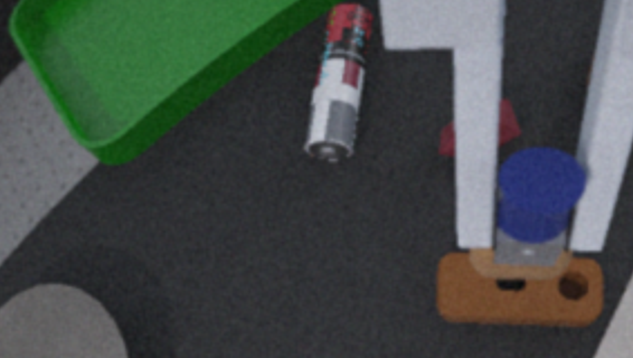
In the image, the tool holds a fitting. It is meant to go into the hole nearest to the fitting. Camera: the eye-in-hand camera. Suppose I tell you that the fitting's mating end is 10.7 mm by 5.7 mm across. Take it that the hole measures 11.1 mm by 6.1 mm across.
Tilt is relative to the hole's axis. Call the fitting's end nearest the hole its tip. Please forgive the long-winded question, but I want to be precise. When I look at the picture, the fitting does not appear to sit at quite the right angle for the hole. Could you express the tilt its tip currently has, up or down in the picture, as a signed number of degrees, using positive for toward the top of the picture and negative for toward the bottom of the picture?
+4°
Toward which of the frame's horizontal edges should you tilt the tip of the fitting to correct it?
Toward the bottom edge
